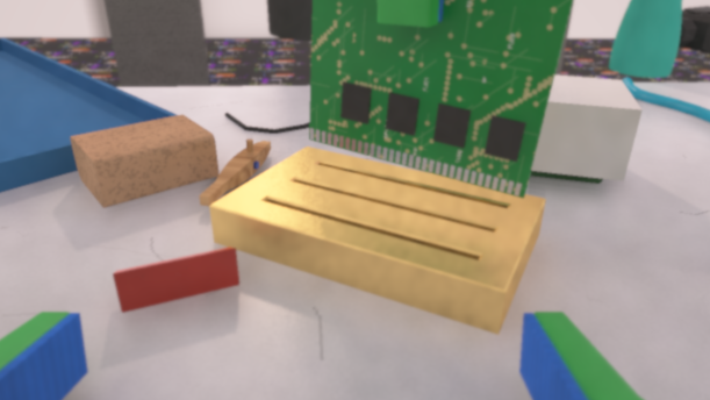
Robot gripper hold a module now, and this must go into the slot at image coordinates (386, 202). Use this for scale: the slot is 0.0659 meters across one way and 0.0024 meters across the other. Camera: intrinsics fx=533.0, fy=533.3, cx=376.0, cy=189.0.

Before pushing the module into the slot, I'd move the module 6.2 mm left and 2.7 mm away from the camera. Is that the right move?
Not yet. Swing the module's top 3° left, pivoting on its lower end. Then make that move, and push it straight in.
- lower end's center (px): (409, 166)
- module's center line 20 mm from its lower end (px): (418, 98)
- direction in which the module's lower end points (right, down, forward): [-0.08, 0.88, 0.47]
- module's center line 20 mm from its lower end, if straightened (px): (413, 97)
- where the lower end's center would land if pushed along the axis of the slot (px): (407, 207)
